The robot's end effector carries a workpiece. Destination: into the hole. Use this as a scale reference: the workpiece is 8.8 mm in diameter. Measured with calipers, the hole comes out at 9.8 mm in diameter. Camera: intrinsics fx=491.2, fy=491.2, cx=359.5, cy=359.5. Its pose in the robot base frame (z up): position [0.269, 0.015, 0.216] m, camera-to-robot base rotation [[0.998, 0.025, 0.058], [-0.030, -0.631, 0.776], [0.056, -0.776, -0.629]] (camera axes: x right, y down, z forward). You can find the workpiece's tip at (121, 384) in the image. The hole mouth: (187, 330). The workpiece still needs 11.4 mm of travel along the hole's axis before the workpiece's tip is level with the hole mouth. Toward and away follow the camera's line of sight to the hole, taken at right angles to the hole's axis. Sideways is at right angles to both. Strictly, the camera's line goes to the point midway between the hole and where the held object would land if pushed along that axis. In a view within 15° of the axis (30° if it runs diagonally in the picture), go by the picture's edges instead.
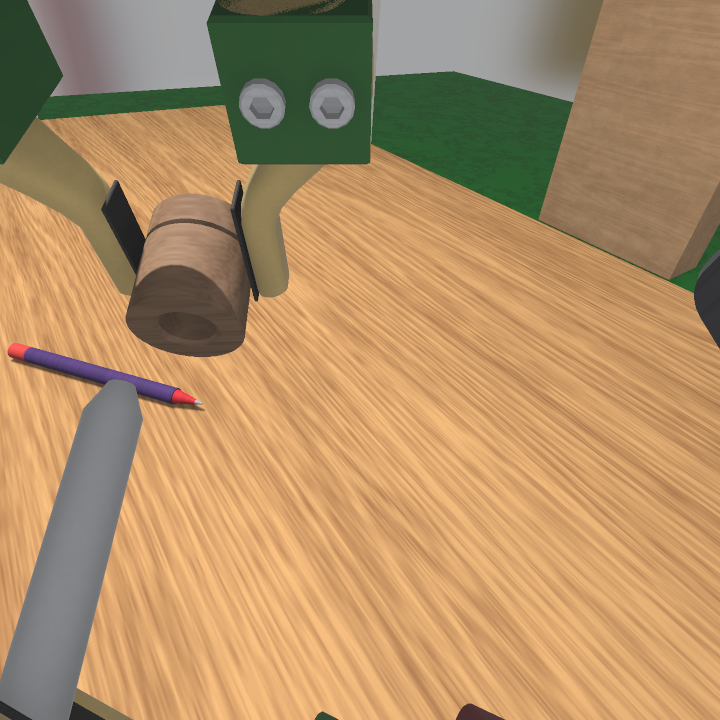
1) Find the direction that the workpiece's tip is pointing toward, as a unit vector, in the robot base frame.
[0.05, 0.90, 0.43]

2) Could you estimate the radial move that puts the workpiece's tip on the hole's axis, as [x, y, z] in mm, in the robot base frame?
[8.4, 0.5, -1.1]

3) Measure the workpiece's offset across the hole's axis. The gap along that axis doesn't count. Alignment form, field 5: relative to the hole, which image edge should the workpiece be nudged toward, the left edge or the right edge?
Right edge

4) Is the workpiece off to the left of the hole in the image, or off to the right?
It's off to the left.

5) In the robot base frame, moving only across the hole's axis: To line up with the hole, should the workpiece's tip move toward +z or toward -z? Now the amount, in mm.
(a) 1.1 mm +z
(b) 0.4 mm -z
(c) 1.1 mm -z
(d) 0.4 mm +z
c

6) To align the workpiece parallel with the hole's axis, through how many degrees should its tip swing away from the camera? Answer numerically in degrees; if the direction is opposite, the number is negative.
3.3

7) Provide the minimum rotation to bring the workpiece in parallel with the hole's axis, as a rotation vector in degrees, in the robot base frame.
[-2, -1, 2]

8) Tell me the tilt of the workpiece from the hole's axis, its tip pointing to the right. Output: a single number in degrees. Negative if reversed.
1.6

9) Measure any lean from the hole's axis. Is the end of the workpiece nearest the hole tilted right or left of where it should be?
right
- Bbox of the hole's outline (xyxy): [157, 314, 215, 343]
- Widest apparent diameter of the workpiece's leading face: 27 px
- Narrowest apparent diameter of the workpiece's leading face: 8 px
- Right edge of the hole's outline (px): (215, 336)
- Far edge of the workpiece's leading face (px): (121, 388)
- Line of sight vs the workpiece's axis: 70.6°
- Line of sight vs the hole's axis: 60.3°
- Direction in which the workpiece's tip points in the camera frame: [0.04, -0.90, 0.44]
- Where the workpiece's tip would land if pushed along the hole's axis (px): (136, 325)
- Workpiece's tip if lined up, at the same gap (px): (176, 388)
